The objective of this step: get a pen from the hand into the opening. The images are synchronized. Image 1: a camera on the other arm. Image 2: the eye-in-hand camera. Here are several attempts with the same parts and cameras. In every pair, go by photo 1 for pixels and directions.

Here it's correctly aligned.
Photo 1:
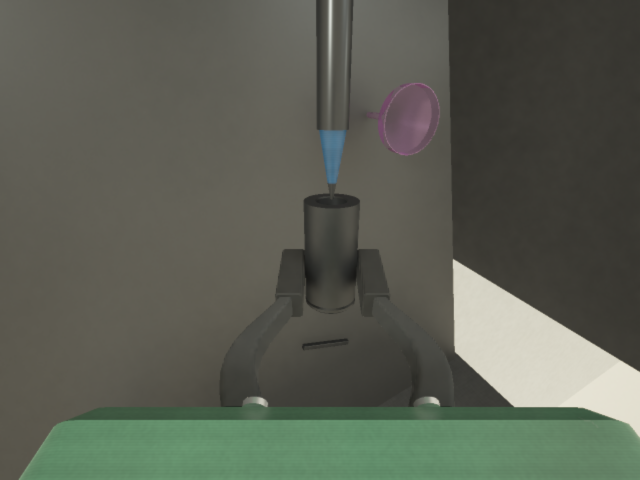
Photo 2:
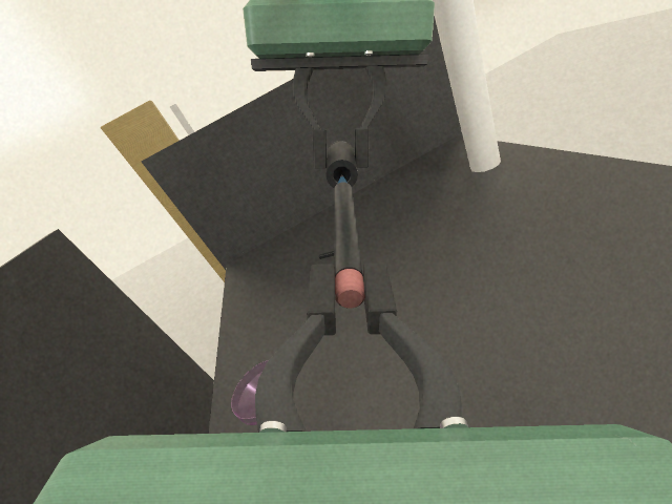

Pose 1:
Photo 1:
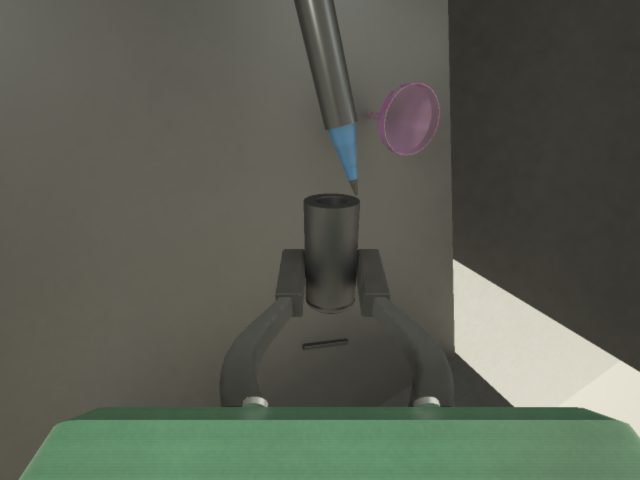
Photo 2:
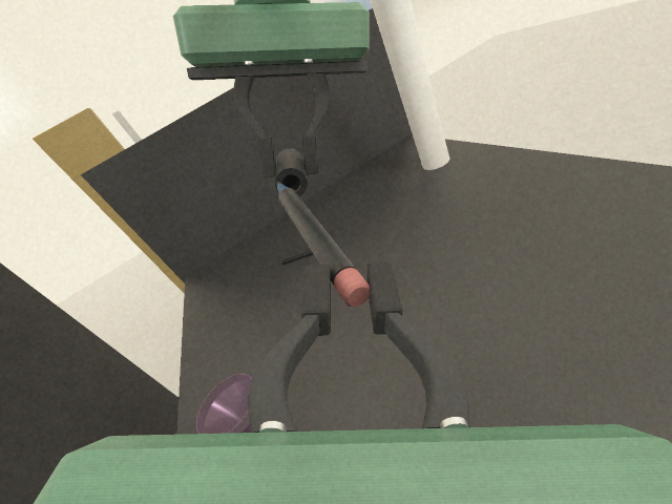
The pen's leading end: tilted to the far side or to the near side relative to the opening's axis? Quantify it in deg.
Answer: 1 degree to the far side

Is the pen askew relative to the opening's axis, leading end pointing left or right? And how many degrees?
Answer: 15 degrees right
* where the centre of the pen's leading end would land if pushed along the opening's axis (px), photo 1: (356, 202)
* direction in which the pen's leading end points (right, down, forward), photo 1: [0.25, 0.89, 0.39]
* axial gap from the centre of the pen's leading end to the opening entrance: 2.6 mm

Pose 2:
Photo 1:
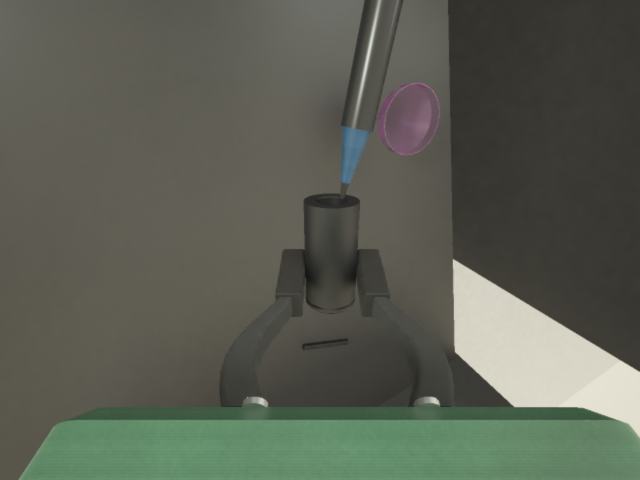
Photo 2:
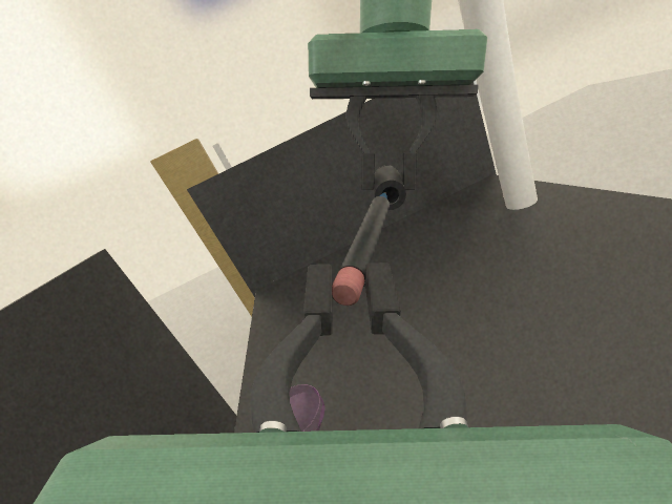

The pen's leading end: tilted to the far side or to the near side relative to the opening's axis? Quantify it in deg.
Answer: 1 degree to the near side

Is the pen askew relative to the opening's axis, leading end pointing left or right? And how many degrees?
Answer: 10 degrees left
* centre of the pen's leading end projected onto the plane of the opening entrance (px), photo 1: (341, 202)
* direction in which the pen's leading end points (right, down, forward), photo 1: [-0.18, 0.91, 0.39]
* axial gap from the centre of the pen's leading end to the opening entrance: 1.2 mm
